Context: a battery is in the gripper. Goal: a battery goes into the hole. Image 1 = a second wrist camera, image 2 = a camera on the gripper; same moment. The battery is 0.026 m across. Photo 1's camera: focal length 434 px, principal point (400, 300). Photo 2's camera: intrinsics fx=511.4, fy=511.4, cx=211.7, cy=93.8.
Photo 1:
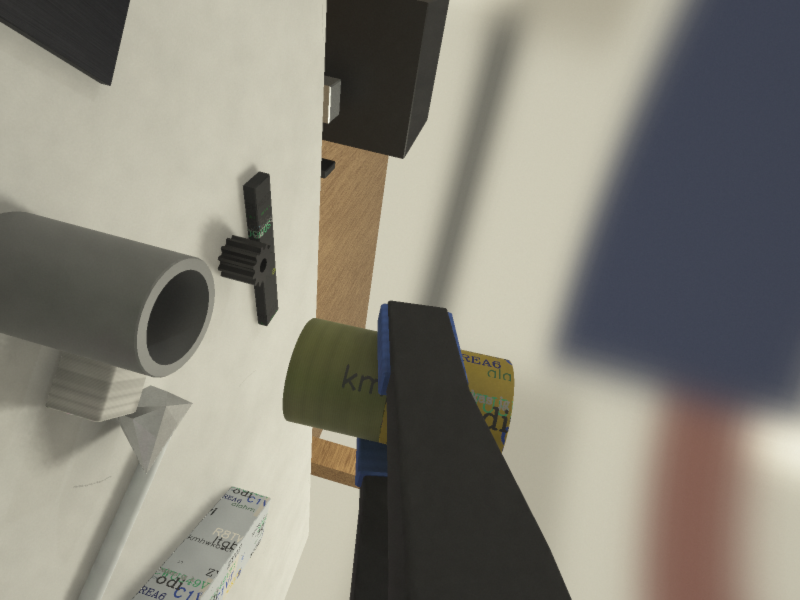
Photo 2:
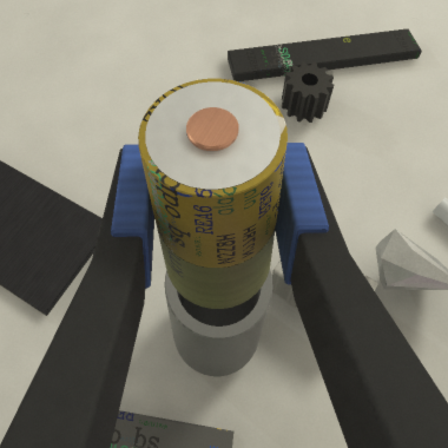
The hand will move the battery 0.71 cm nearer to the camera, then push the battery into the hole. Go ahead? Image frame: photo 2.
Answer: No. That move goes the wrong way. Swing the battery's back end 2.0° to the right and 2.1° nearer to the camera, pivoting on its tip. Shift the battery 0.71 cm further from the camera. Then guide it straight in.
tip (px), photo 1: (301, 368)
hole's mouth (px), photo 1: (180, 317)
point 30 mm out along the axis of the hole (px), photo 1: (285, 346)
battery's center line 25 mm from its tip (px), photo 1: (399, 390)
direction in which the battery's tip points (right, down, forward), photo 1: [-0.98, -0.21, 0.06]
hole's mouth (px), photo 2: (218, 281)
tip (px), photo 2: (218, 255)
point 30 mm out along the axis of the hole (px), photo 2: (220, 240)
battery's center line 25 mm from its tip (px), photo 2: (215, 204)
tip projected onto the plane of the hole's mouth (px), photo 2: (216, 304)
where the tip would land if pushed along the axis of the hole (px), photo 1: (163, 329)
